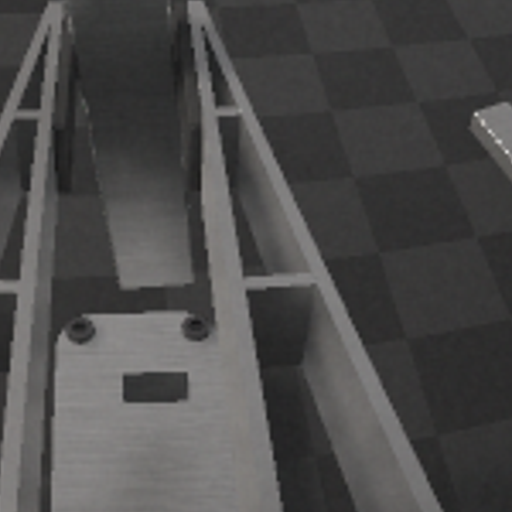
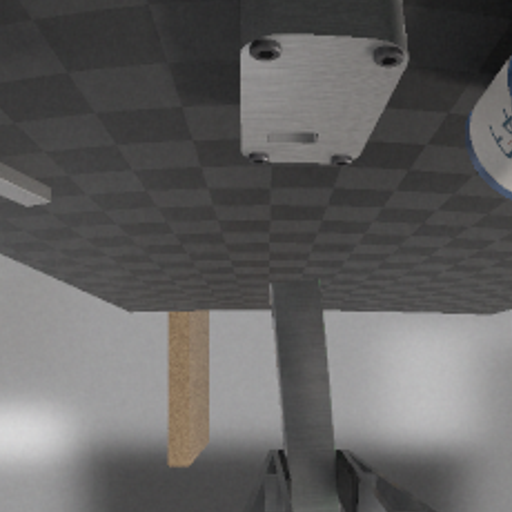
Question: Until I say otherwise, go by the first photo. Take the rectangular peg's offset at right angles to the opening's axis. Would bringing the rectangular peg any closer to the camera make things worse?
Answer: No
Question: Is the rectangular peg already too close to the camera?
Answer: No
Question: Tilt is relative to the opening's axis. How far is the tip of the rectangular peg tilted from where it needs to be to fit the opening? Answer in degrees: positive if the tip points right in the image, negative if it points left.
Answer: +5°
